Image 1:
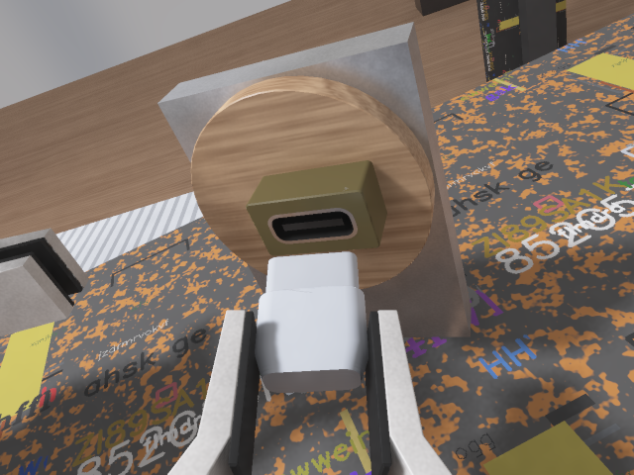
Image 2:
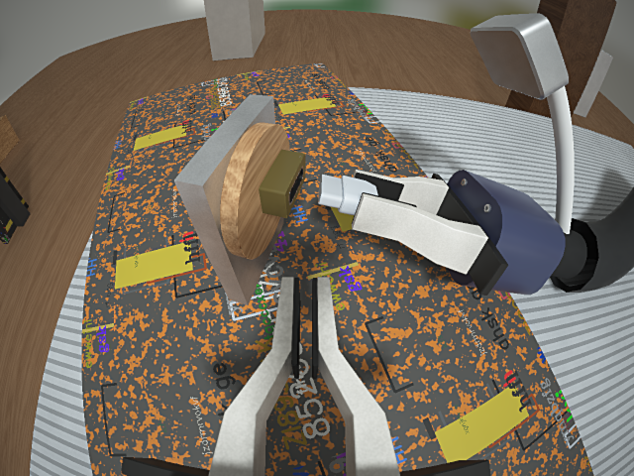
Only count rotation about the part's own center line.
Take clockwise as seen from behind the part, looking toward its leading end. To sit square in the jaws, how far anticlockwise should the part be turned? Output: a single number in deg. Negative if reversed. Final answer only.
-7

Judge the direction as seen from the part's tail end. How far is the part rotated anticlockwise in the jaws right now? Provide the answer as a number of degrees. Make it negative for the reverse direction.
+7
